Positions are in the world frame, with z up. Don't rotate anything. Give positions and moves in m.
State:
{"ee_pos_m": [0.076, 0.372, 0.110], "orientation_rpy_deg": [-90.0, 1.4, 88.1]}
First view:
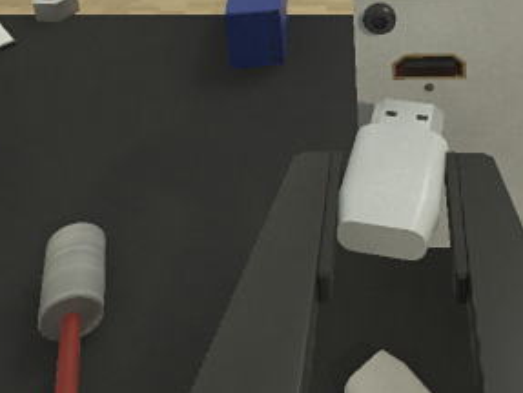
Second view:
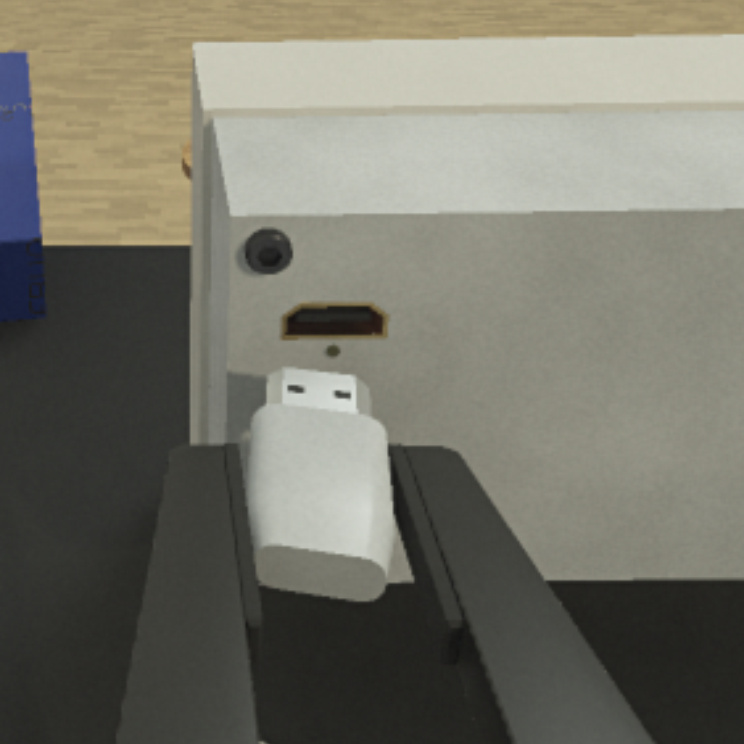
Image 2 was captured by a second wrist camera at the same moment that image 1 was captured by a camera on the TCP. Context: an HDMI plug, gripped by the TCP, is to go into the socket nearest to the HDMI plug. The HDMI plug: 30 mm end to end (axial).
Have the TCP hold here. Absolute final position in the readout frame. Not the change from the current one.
[0.076, 0.372, 0.110]

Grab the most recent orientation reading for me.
[-90.0, 1.4, 88.1]
